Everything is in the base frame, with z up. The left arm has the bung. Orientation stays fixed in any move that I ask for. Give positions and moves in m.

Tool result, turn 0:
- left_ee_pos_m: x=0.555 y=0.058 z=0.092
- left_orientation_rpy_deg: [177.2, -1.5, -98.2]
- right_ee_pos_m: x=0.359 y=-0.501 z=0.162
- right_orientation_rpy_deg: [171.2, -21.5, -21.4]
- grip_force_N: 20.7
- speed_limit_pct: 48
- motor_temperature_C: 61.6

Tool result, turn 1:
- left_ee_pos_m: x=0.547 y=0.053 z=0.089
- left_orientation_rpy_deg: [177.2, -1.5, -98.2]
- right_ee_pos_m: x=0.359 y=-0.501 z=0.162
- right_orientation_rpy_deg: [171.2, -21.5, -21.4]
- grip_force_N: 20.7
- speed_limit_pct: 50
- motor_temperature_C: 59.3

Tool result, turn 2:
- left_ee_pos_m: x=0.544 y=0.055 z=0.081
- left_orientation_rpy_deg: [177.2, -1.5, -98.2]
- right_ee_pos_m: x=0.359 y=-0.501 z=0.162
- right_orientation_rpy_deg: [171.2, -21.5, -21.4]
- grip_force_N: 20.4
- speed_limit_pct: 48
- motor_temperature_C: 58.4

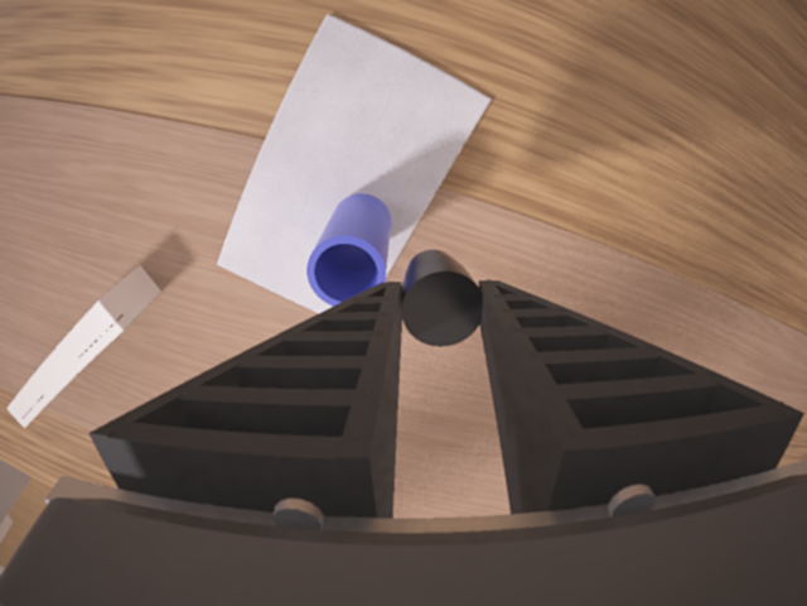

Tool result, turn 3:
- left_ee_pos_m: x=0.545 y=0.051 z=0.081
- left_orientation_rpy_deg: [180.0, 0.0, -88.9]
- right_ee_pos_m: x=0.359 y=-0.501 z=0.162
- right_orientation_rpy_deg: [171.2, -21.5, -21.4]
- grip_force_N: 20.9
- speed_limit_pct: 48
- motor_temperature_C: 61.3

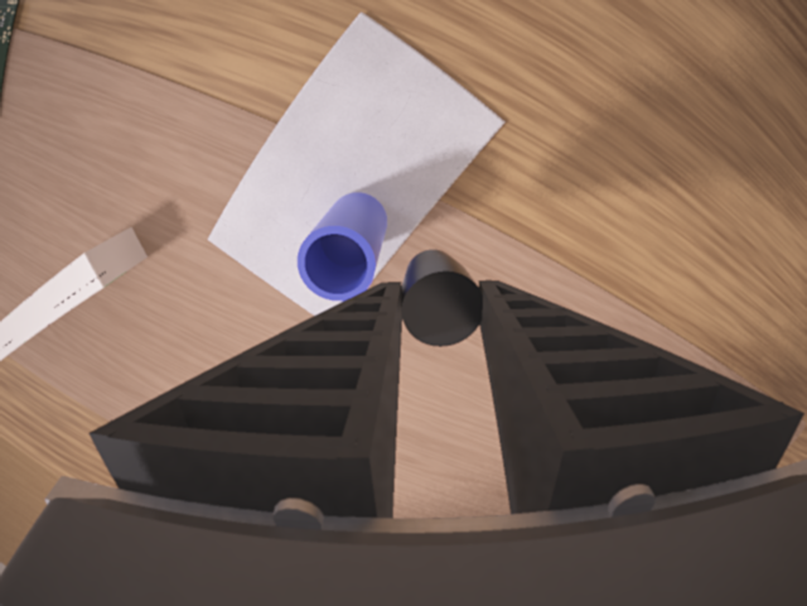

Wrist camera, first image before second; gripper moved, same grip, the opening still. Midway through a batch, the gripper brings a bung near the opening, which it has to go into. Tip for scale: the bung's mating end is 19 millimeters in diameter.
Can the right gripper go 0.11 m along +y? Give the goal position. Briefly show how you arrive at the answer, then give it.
Now at x=0.359 y=-0.501 z=0.162
Move by x=0.000 y=0.110 z=0.000
x: 0.359 + 0.000 = 0.359
y: -0.501 + 0.110 = -0.391
z: 0.162 + 0.000 = 0.162
Final answer: x=0.359 y=-0.391 z=0.162
